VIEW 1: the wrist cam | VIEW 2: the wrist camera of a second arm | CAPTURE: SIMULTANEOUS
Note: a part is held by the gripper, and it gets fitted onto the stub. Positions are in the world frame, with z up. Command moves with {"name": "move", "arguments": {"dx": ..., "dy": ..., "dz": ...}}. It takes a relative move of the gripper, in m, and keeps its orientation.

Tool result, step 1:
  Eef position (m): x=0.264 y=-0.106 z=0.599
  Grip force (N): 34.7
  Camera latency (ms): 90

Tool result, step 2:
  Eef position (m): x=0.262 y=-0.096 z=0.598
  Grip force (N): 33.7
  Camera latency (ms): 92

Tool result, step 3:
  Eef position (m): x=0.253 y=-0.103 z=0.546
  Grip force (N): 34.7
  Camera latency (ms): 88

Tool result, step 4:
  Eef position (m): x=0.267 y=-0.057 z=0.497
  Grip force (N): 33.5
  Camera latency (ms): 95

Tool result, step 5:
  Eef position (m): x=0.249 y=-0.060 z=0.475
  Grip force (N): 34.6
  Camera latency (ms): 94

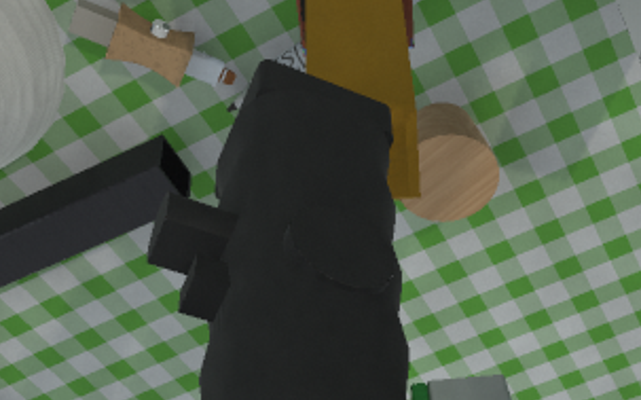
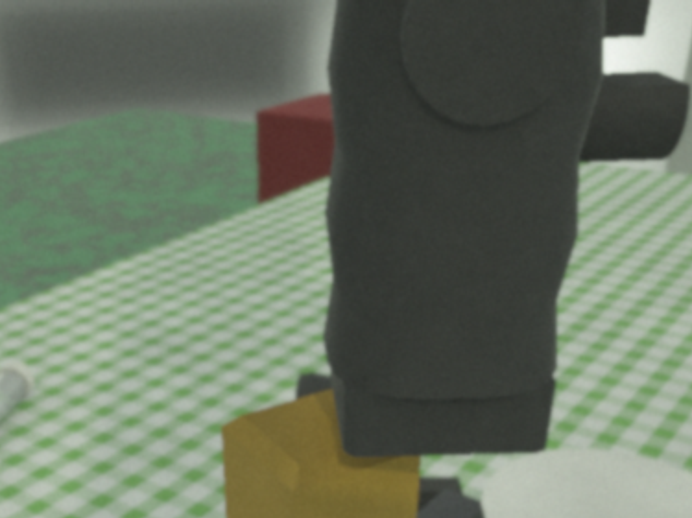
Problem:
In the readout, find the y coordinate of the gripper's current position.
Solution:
-0.060 m
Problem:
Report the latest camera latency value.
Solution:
94 ms
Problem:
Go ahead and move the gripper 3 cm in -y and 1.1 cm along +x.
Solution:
{"name": "move", "arguments": {"dx": 0.011, "dy": -0.030, "dz": 0.000}}
